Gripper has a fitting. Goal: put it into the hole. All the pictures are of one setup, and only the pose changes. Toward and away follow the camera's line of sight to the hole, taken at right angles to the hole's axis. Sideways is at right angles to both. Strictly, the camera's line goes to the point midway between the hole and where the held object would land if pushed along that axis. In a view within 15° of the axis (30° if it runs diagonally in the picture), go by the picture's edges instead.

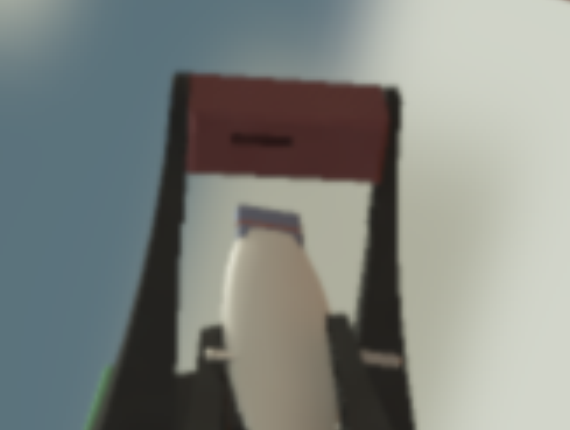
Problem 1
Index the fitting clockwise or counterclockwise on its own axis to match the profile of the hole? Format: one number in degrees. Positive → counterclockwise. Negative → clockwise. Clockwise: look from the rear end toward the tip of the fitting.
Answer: 7
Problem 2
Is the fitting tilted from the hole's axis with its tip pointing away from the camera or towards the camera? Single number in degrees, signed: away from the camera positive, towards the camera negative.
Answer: 4
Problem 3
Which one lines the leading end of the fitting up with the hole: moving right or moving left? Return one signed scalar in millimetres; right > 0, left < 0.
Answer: -0.1
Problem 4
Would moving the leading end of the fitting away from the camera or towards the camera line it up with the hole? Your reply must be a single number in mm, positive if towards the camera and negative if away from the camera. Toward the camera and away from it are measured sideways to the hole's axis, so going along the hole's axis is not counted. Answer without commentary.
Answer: 0.0
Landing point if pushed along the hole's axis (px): [262, 140]
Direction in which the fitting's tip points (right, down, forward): [-0.12, -0.60, 0.79]

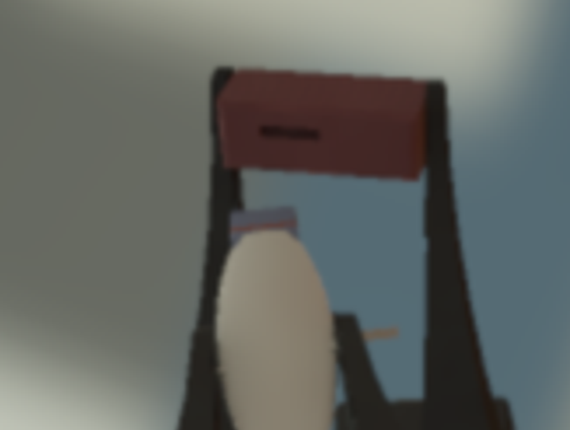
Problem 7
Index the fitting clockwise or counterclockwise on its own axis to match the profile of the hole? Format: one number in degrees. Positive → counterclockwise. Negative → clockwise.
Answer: -2
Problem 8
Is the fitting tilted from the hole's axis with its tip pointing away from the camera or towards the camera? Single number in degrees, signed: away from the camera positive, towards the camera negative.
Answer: 10
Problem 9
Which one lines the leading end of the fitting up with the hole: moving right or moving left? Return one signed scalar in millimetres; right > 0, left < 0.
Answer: -2.9
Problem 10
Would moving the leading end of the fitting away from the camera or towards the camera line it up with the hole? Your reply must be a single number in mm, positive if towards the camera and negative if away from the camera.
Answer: 4.7
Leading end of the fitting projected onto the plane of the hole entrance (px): [291, 159]
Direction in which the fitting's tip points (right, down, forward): [-0.12, -0.60, 0.79]

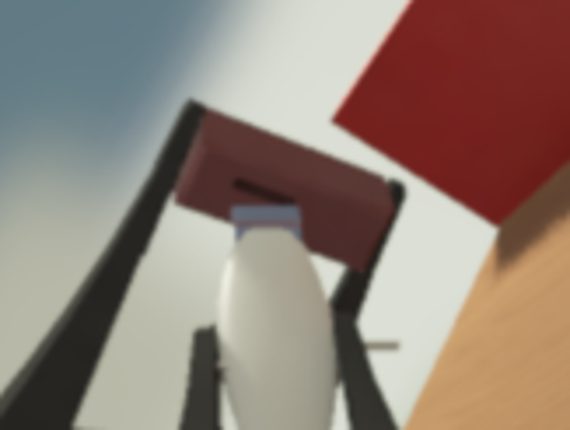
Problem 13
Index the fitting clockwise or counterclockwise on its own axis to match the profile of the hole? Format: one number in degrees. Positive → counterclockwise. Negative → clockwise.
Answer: -22
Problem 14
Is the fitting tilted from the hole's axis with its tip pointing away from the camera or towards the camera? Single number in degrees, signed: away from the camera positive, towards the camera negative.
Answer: -1
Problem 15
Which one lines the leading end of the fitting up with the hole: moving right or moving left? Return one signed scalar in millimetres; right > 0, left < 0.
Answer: 0.0
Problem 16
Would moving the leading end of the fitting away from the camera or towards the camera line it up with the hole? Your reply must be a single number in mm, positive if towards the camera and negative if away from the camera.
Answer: -0.1
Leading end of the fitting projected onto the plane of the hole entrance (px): [263, 192]
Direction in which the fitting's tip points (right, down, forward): [-0.11, -0.61, 0.79]

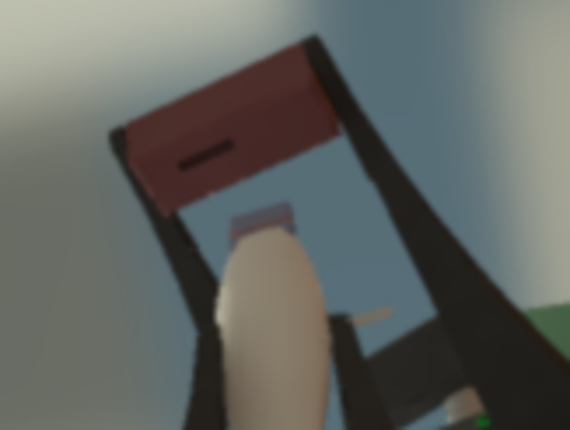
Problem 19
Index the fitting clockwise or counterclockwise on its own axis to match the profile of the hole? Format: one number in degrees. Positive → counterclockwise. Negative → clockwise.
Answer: 8
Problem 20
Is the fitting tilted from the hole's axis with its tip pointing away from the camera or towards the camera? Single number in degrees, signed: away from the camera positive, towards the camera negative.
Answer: 5
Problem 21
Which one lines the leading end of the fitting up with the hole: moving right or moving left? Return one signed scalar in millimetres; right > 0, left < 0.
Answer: -8.5
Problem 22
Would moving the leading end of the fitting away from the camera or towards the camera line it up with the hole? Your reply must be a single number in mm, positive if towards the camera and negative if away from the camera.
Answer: 0.9
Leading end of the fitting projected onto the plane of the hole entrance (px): [250, 154]
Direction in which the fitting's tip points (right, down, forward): [-0.12, -0.60, 0.79]

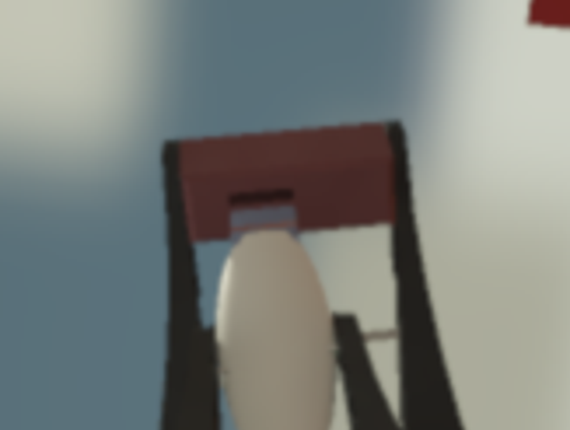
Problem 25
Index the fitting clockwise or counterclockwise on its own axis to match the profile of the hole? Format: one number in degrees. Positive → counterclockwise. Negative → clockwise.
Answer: 0
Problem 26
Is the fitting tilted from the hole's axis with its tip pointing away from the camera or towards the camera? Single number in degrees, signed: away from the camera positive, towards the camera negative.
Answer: 0
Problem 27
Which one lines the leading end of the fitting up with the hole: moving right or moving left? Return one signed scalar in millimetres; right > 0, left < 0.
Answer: 0.0
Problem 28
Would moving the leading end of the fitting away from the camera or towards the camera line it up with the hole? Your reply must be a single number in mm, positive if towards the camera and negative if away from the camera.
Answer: 0.0
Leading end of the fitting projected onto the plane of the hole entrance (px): [261, 196]
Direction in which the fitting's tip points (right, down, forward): [-0.12, -0.60, 0.79]
